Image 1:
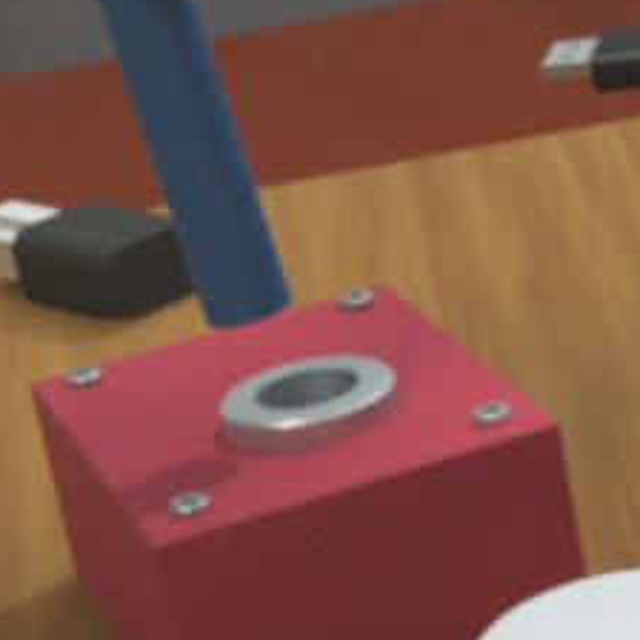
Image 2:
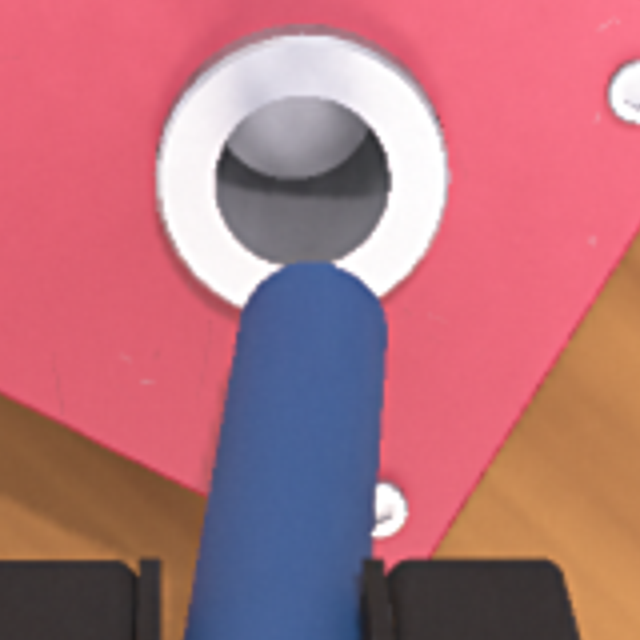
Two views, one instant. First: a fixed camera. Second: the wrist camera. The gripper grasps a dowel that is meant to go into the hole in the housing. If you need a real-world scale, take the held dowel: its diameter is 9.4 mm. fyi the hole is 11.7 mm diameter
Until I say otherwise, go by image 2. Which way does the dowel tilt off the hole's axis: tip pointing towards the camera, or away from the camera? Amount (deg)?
3 degrees towards

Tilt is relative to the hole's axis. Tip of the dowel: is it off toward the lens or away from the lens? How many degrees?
Toward the lens, 3°

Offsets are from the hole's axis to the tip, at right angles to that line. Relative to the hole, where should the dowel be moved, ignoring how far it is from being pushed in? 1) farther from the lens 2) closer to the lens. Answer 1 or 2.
2

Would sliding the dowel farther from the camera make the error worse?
Yes

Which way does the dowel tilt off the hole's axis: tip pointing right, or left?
Right

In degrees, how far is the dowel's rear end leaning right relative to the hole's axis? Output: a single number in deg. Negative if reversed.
-5
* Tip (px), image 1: (249, 310)
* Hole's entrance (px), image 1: (307, 388)
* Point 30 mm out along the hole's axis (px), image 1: (252, 130)
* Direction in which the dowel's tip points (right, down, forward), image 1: [0.23, 0.90, 0.36]
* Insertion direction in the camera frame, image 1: [0.13, 0.92, 0.36]
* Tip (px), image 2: (313, 331)
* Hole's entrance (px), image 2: (302, 183)
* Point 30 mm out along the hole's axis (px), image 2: (319, 340)
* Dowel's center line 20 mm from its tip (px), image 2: (296, 470)
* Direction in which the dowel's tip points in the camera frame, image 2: [0.08, -0.52, 0.85]
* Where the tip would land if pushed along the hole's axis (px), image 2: (306, 272)
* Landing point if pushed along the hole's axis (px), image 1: (271, 410)

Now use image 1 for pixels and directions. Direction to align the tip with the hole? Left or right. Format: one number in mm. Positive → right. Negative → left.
4.3

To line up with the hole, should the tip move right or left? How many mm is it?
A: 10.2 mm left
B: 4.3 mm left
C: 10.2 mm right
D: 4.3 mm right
D
